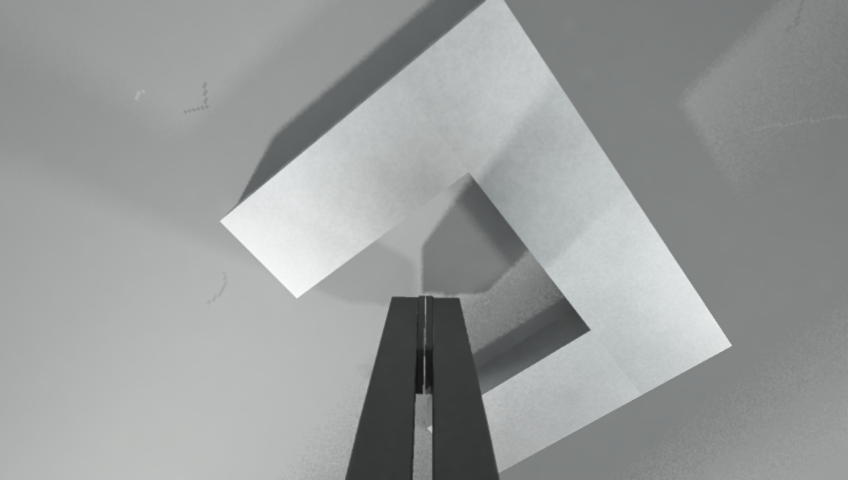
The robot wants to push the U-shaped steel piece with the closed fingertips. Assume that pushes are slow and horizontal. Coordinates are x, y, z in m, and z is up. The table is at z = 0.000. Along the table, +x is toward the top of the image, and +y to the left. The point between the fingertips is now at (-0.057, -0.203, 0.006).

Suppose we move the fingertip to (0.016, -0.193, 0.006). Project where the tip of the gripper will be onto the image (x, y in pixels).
(373, 11)

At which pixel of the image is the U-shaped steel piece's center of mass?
(507, 260)

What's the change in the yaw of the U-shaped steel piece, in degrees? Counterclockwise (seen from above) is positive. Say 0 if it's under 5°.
-34
